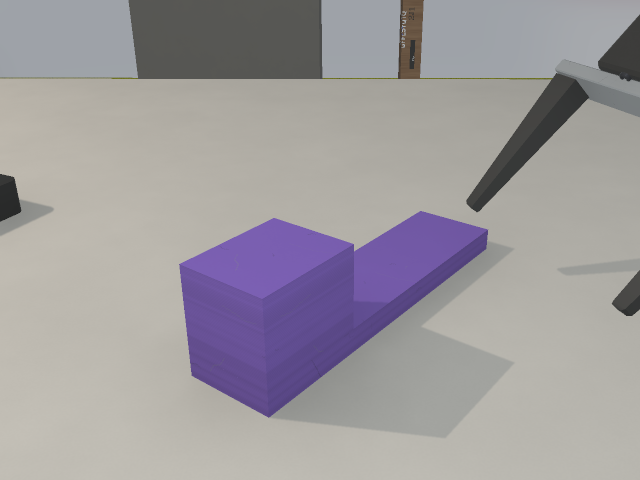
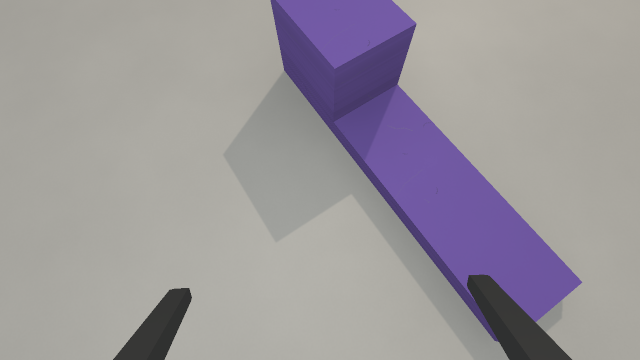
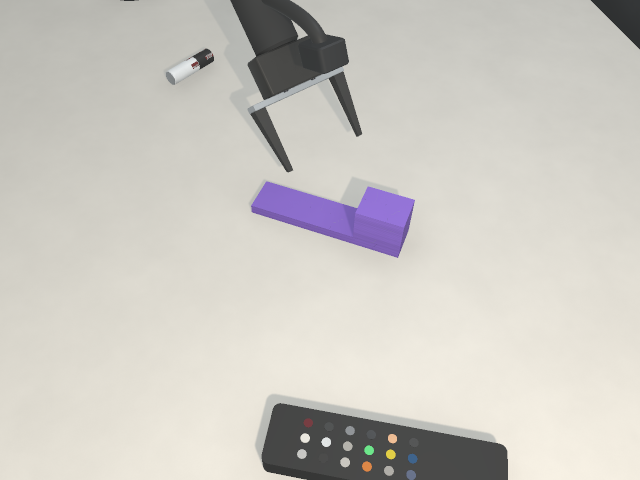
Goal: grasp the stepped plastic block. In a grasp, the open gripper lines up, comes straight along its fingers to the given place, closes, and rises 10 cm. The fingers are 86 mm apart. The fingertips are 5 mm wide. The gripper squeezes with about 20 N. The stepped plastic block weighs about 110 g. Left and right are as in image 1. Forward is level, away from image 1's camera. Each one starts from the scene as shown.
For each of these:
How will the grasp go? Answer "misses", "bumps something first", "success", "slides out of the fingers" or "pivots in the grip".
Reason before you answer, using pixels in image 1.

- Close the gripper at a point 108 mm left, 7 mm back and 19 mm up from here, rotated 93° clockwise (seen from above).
Open fingertips: [122, 235] and [357, 202]
Their height above the table: 50 mm
Way in: clear.
Between the pads: nothing. They close 4 mm to the side of it.
Answer: misses

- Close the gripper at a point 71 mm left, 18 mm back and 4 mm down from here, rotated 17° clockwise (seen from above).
Open fingertips: [337, 234] and [362, 354]
Their height above the table: 28 mm
Way in: clear.
The fingers overlap it by 4 mm from their tips.
They meet a corner or a slope.
That's too steep for friction to hold.
Answer: slides out of the fingers

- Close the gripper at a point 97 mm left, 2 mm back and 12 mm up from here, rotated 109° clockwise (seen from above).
Open fingertips: [161, 230] and [394, 225]
Their height above the table: 44 mm
Way in: clear.
The fingers overlap it by 5 mm from their tips.
They meet a corner or a slope.
That's too steep for friction to hold.
Answer: slides out of the fingers

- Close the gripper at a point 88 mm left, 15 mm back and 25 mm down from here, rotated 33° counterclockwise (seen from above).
Open fingertips: [219, 298] and [401, 372]
Their height above the table: 6 mm
Way in: clear.
The fingers overlap it by 14 mm from their tips.
Width at the pads: 36 mm
Once gripped, the pads press on it head-on.
Weight: about 110 g
Center of mass: [319, 295]
The pads can hold that.
Answer: success

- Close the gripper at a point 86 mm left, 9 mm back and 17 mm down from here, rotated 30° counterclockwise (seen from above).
Open fingertips: [228, 272] and [402, 346]
Their height above the table: 14 mm
Way in: clear.
The fingers overlap it by 6 mm from their tips.
Width at the pads: 36 mm
Once gripped, the pads press on it head-on.
Weight: about 110 g
Center of mass: [319, 295]
The pads can hold that.
Answer: success

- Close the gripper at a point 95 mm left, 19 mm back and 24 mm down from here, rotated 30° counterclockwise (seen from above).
Open fingertips: [207, 299] and [380, 381]
Their height above the table: 7 mm
Way in: clear.
The fingers overlap it by 25 mm from their tips.
Width at the pads: 36 mm
Once gripped, the pads press on it head-on.
Weight: about 110 g
Center of mass: [319, 295]
The pads can hold that.
Answer: success
